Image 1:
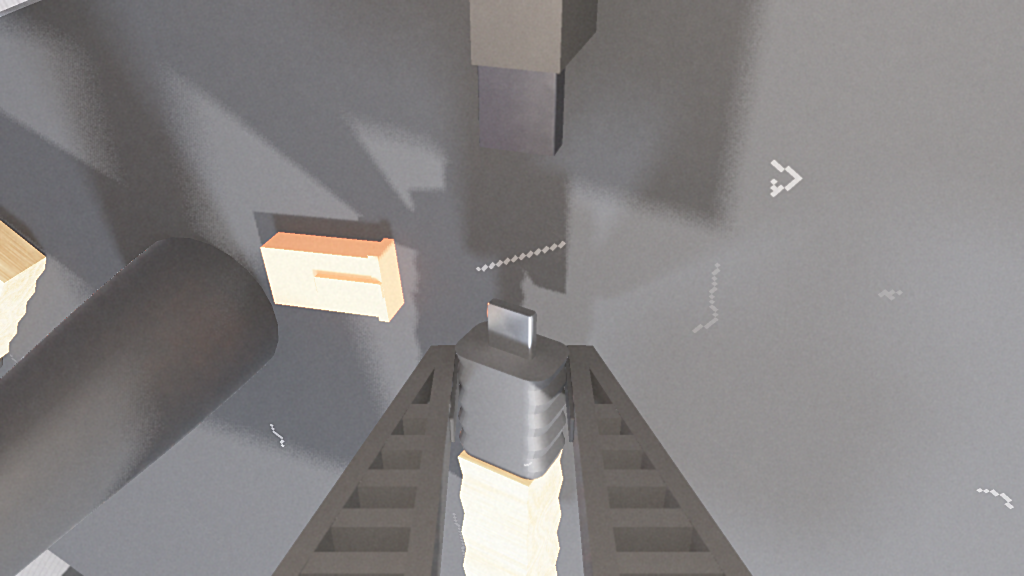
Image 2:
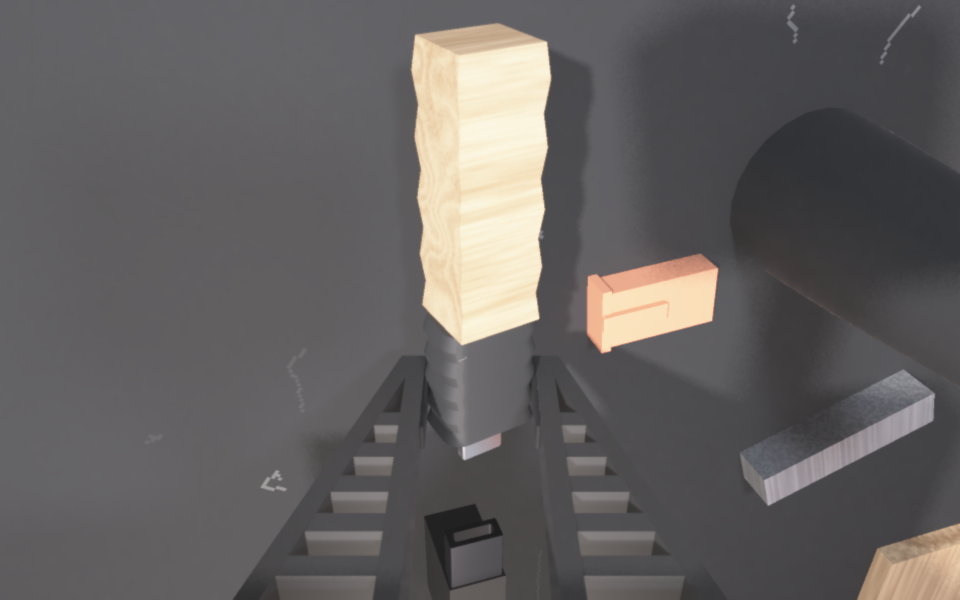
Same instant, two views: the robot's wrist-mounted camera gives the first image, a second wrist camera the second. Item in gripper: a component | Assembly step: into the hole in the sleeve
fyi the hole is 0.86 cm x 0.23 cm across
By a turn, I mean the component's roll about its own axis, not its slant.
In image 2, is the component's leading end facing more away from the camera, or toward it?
away
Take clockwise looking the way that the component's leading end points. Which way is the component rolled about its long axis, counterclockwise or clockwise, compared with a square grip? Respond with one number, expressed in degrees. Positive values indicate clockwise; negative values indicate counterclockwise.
-30.4
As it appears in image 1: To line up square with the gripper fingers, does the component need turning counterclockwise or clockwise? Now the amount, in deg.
30.4 degrees counterclockwise
